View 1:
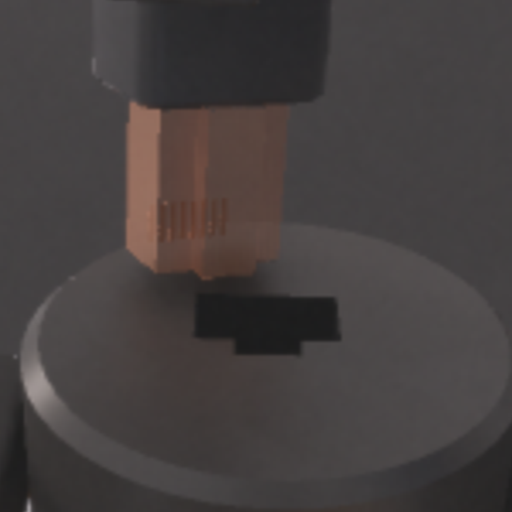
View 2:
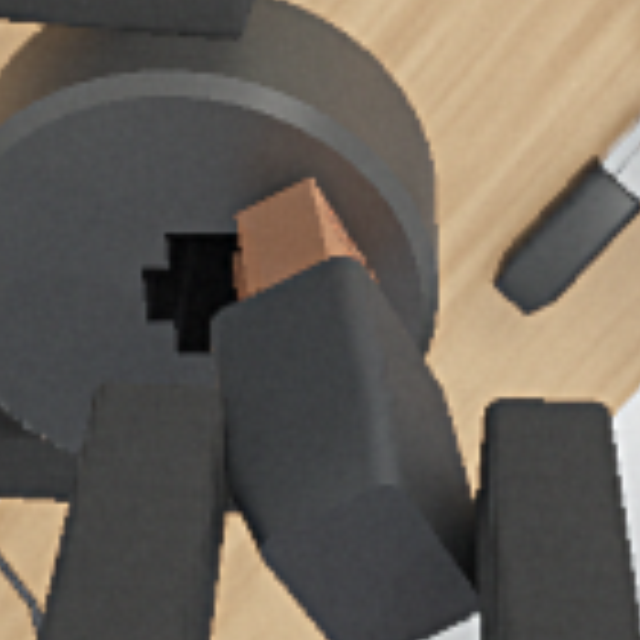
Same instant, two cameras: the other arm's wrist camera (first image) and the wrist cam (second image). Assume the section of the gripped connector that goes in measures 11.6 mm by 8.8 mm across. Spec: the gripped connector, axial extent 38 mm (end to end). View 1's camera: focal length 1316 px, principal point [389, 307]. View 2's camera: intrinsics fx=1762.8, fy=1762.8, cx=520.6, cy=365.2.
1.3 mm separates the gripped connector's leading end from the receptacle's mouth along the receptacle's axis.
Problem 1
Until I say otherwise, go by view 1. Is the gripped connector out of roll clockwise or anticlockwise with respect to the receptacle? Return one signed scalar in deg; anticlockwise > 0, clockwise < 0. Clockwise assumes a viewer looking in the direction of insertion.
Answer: 25.8
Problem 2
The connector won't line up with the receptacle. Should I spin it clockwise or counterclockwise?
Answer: Spin it 25.8° clockwise.
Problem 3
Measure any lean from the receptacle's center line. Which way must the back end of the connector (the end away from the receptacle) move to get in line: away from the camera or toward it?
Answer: Toward it
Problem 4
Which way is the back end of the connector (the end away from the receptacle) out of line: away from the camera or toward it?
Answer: Away from the camera
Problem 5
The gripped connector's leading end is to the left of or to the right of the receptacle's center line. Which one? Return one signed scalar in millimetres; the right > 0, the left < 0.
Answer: -5.7
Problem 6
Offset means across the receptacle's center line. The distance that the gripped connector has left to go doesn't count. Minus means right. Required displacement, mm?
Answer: -5.7 mm
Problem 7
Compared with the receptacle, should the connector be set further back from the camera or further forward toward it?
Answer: Further forward
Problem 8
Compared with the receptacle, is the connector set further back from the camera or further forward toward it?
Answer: Further back
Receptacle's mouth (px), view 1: [267, 317]
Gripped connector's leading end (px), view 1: [202, 256]
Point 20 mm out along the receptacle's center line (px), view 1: [277, 96]
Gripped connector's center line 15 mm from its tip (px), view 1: [209, 89]
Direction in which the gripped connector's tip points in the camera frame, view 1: [-0.09, 0.92, 0.38]
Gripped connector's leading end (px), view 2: [307, 246]
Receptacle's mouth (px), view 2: [215, 295]
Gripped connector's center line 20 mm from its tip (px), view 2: [338, 402]
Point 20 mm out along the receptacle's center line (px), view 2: [190, 450]
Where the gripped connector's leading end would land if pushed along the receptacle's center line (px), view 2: [308, 238]
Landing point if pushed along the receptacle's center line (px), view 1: [202, 268]
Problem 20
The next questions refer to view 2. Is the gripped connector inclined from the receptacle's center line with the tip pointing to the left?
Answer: Yes
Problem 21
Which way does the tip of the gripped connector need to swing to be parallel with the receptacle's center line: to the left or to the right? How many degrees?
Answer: 9.0° right
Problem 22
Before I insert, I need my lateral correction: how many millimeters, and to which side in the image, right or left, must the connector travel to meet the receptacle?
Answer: 6.9 mm, left
